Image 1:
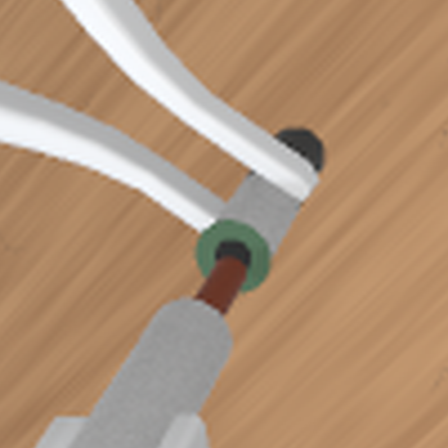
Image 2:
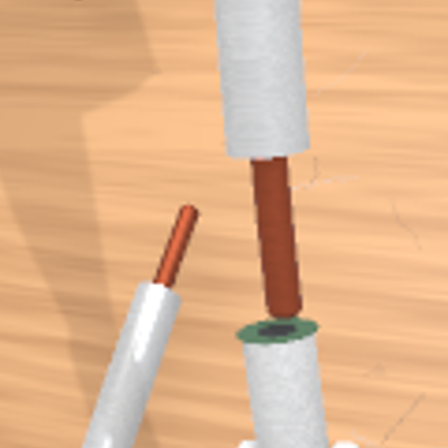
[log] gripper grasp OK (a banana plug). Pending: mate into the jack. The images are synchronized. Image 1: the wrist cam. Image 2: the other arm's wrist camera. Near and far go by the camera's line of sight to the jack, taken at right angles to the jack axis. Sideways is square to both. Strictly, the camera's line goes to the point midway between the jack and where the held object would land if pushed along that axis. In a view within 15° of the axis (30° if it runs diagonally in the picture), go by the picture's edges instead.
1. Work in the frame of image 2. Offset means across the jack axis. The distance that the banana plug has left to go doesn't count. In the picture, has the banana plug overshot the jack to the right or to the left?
It has overshot to the right.
